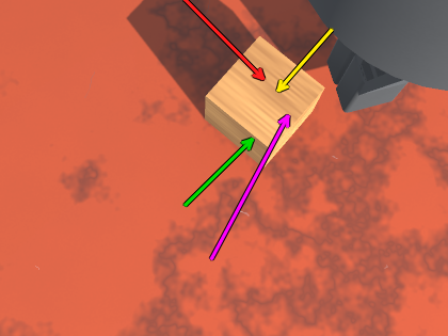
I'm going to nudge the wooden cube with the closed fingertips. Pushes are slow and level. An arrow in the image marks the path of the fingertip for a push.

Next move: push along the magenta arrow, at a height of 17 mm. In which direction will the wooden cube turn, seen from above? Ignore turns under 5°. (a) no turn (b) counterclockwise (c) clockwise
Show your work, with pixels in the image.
The push goes from (211, 258) to (287, 116).
In the image, it goes mostly up.
The center of mass is at (261, 104).
The push's line passes right of the center of mass.
Pushing up, right of the center of mass, turns it counterclockwise.
Answer: b
